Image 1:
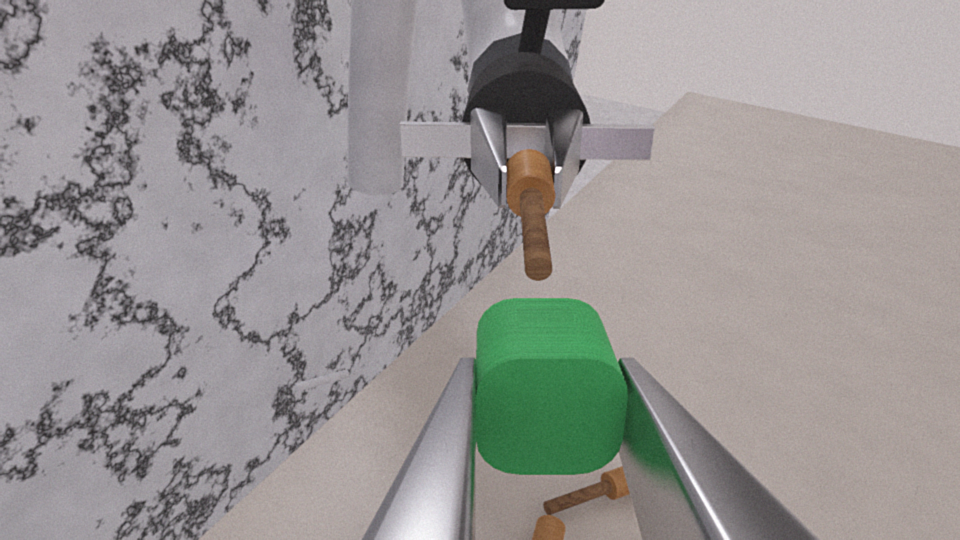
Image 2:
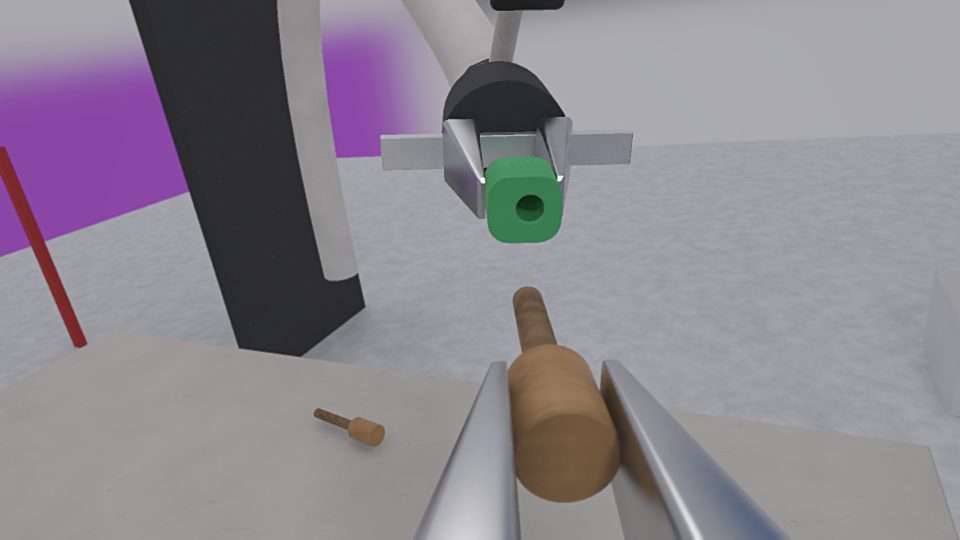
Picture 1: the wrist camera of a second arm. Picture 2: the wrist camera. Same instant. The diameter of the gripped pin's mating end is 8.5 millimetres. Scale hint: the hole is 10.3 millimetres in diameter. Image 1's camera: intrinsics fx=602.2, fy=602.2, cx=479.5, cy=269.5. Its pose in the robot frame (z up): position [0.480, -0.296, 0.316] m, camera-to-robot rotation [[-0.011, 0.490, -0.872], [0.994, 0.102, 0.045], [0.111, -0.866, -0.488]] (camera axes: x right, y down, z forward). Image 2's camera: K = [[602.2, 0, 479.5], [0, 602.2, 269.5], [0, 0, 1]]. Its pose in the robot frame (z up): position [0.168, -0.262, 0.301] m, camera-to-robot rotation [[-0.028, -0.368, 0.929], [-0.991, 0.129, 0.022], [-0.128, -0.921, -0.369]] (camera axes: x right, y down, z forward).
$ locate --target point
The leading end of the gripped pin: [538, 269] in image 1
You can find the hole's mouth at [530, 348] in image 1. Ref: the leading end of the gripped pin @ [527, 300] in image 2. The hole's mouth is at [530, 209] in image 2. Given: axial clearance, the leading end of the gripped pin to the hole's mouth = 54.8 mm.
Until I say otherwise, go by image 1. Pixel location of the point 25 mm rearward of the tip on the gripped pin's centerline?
[534, 228]
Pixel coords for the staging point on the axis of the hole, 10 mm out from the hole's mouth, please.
[526, 325]
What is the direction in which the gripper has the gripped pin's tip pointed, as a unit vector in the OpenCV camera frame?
[-0.02, 0.55, -0.84]
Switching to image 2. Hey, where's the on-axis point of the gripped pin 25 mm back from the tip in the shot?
[536, 337]
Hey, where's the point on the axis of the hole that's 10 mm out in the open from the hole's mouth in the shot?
[533, 219]
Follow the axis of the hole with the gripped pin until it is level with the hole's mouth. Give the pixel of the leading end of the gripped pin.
[510, 224]
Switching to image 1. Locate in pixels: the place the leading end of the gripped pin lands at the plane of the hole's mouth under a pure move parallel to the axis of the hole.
[560, 370]
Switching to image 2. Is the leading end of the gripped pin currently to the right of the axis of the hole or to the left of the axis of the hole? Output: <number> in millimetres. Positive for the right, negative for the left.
-8
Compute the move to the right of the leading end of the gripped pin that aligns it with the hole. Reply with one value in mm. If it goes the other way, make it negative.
8
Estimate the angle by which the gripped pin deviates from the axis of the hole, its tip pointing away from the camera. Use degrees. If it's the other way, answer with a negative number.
10
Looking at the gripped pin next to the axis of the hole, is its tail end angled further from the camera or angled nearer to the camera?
nearer
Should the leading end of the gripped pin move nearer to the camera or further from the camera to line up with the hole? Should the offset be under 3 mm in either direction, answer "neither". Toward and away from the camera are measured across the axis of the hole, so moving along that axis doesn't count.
nearer
